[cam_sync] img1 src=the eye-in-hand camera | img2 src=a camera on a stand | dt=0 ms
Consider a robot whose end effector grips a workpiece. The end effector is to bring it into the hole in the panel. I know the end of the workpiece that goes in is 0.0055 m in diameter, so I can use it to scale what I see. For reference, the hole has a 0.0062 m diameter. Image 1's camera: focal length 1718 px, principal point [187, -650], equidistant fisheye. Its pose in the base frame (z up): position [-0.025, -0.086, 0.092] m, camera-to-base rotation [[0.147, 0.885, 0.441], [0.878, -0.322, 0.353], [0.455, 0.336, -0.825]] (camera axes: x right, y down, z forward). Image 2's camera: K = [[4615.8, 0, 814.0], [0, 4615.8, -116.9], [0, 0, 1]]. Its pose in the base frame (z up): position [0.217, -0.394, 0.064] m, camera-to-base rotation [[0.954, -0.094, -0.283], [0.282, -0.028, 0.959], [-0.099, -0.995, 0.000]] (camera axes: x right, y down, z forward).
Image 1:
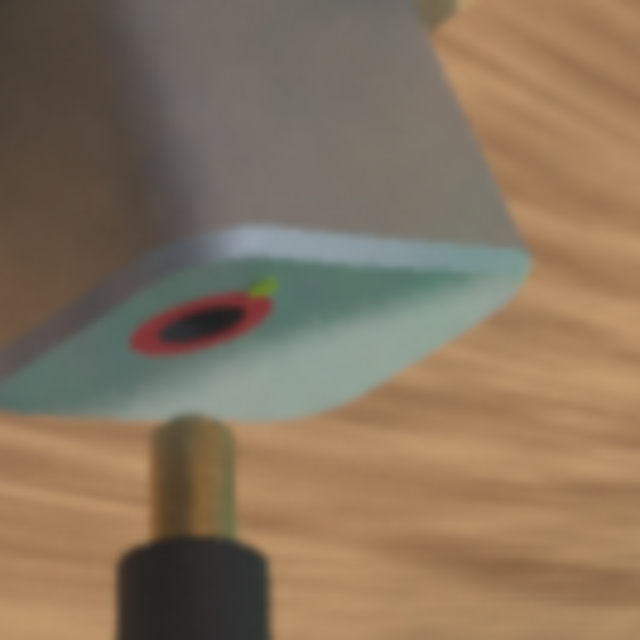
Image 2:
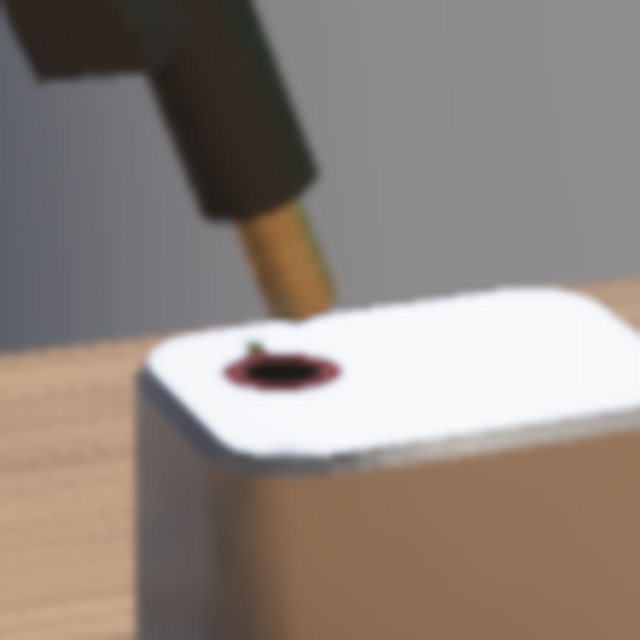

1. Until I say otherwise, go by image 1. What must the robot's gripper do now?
Swing the workpiece's back end 14.1° right and 15.6° away from the camera, pivoting on its tip. Shift the workpiece 2.7 mm right and 3.0 mm towards the camera. Then guide it straight in.
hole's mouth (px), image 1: [201, 324]
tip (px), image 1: [192, 427]
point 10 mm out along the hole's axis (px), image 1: [247, 456]
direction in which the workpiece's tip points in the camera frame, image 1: [0.00, -0.38, 0.93]
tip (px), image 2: [307, 313]
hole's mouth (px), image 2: [282, 372]
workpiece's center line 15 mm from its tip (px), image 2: [240, 144]
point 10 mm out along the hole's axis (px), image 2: [282, 247]
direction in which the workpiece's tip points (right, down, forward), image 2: [0.28, 0.87, 0.41]
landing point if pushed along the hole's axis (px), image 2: [307, 389]
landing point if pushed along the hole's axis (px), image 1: [166, 350]
